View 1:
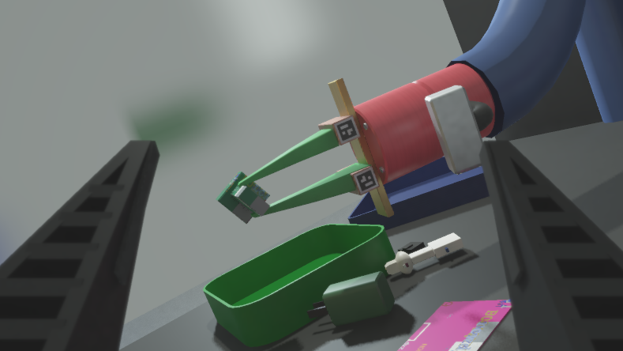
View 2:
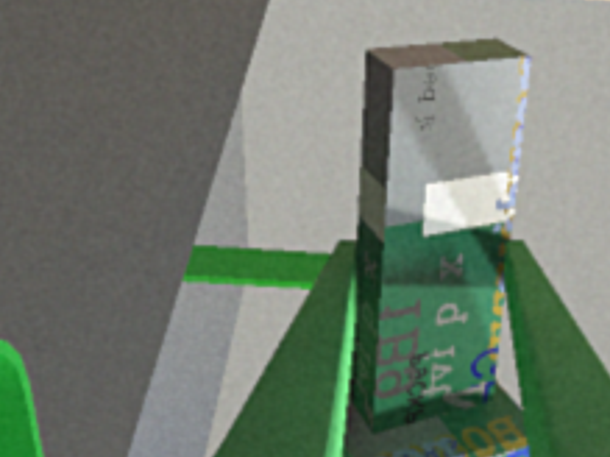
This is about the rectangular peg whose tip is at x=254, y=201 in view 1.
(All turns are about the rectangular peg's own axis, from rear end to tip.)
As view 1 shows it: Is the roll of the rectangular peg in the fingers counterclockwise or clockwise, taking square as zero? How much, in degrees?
counterclockwise, 27°

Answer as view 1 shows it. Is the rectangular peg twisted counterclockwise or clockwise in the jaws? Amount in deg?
counterclockwise, 27°
